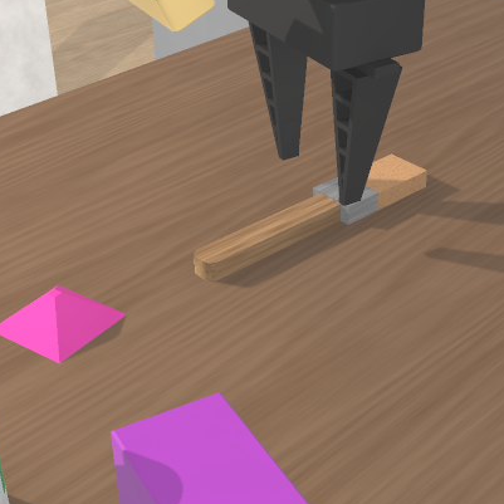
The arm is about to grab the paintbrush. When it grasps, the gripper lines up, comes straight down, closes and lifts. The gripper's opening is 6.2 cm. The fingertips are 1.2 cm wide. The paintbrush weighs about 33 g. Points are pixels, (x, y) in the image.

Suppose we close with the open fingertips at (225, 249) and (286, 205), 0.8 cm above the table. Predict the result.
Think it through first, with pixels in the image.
Way in: a finger hits the paintbrush at (216, 242).
Answer: A finger hits the paintbrush on the way in.
